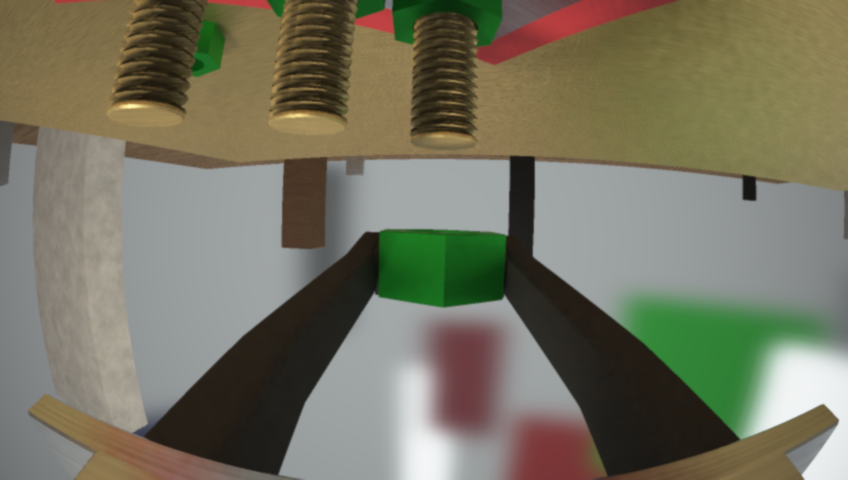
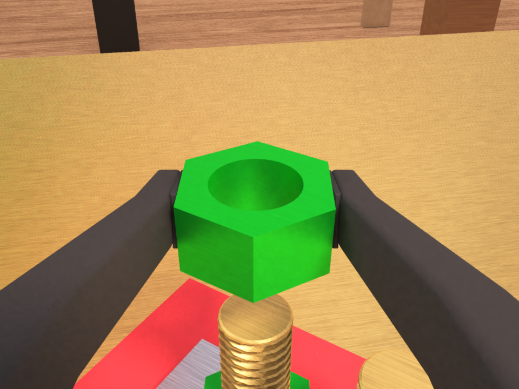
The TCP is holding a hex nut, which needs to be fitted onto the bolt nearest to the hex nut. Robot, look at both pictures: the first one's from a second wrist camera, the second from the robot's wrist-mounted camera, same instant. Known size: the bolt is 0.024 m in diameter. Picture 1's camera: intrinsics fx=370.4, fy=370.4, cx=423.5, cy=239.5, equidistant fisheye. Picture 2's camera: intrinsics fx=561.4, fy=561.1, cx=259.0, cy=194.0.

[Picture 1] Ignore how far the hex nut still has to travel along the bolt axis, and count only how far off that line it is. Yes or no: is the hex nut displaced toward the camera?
Yes

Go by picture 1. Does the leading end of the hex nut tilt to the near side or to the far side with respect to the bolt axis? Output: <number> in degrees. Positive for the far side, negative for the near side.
0

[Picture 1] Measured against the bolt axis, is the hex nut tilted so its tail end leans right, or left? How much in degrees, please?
0°
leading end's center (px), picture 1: [441, 231]
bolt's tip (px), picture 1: [443, 144]
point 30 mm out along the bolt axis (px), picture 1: [441, 231]
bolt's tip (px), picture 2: [255, 313]
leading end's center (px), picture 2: [255, 245]
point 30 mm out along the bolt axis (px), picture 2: [255, 236]
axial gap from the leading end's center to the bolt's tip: 30 mm
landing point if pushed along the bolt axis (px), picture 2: [255, 322]
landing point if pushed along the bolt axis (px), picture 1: [443, 141]
